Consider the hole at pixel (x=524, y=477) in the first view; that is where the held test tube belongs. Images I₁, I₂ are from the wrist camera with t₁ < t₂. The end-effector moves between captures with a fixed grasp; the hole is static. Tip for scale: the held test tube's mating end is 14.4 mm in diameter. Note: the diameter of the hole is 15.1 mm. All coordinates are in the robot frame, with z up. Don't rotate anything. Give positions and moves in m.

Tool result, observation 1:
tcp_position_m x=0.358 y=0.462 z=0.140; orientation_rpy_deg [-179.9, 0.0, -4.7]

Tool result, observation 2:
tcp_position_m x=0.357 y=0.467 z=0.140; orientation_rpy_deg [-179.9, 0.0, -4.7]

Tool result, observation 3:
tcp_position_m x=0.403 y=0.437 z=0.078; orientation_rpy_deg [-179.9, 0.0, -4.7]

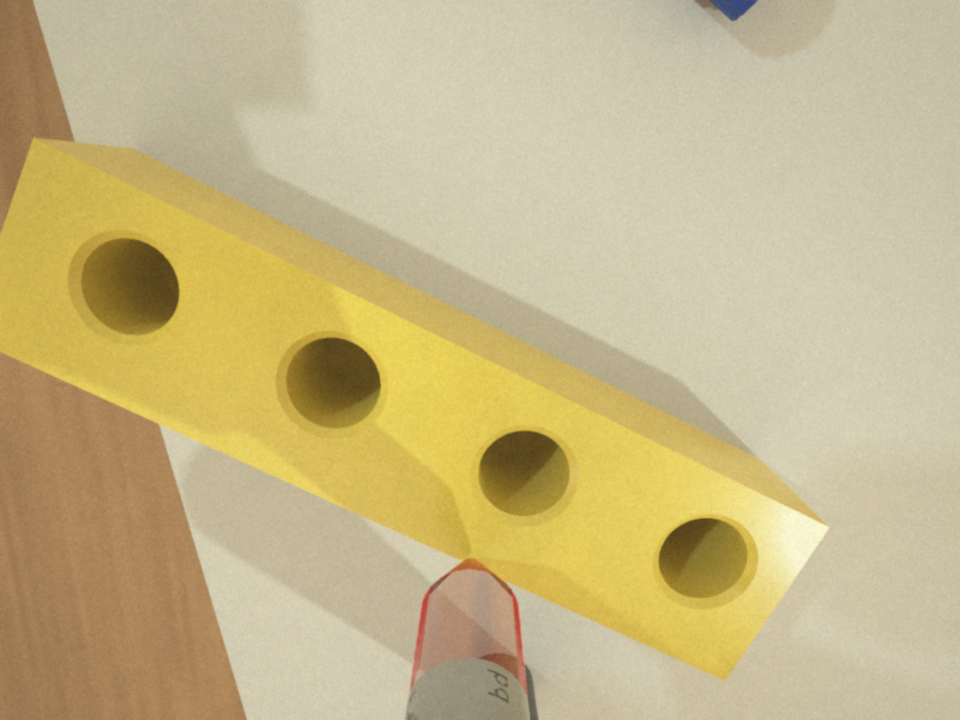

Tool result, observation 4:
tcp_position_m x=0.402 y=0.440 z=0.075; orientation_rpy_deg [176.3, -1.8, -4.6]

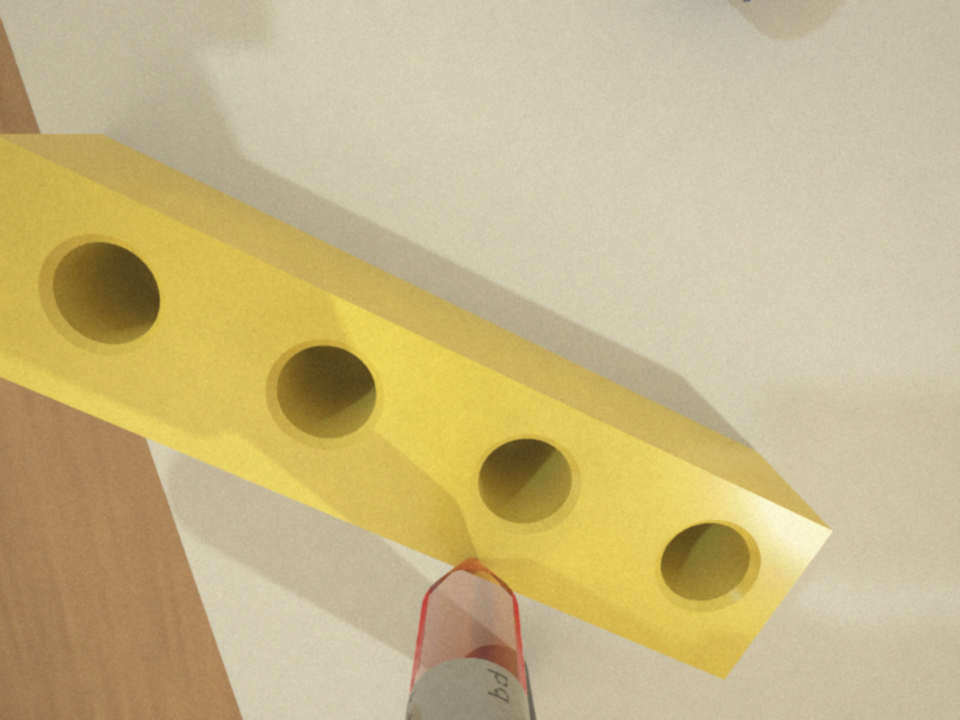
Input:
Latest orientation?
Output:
[176.3, -1.8, -4.6]
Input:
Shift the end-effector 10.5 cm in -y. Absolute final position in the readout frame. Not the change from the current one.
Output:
x=0.402 y=0.335 z=0.075
